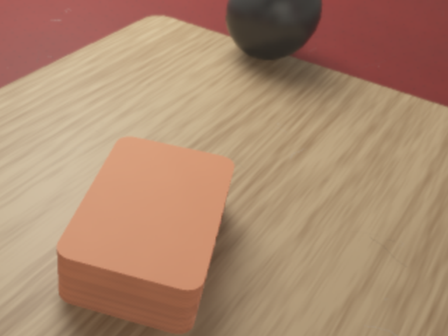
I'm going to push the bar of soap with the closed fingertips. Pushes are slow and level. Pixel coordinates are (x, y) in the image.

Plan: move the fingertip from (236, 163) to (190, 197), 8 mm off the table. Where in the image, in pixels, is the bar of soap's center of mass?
(151, 223)

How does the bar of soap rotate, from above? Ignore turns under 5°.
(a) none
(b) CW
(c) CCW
a
